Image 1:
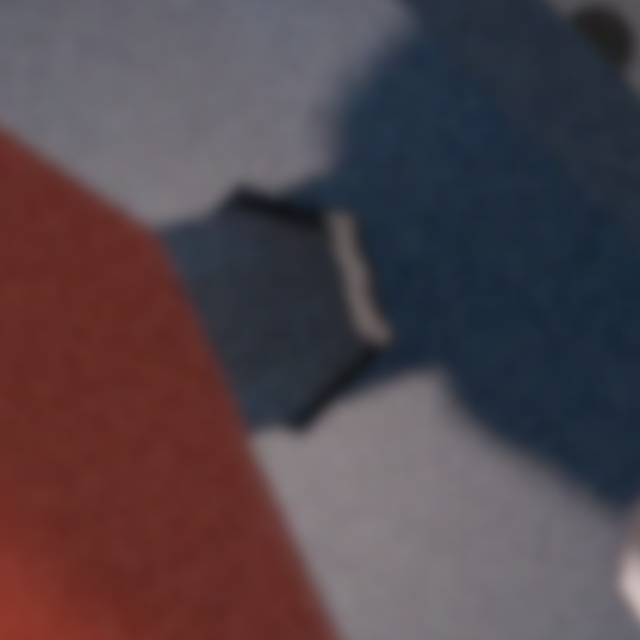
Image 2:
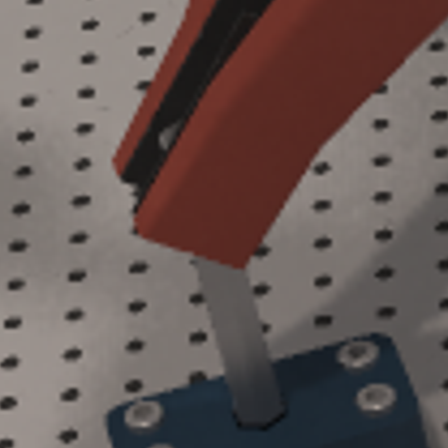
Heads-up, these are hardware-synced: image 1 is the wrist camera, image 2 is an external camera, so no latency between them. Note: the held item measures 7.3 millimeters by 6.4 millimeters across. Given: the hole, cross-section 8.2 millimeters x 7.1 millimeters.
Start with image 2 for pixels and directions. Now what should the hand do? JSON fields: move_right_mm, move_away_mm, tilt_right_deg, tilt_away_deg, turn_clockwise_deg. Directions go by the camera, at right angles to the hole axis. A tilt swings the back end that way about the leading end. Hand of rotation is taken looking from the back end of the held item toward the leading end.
{"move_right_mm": 0.0, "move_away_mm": 0.2, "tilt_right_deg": 0, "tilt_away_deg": 0, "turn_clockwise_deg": 0}
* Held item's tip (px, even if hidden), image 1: [264, 315]
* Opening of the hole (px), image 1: [270, 309]
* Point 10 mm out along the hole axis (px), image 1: [163, 340]
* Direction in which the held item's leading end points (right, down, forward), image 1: [0.52, -0.15, 0.84]
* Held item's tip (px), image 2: [260, 411]
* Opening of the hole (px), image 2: [260, 411]
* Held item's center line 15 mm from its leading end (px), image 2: [237, 328]
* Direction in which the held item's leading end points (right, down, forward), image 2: [0.09, 0.66, 0.74]
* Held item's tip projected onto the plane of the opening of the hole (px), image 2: [260, 412]
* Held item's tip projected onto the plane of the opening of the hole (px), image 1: [265, 314]
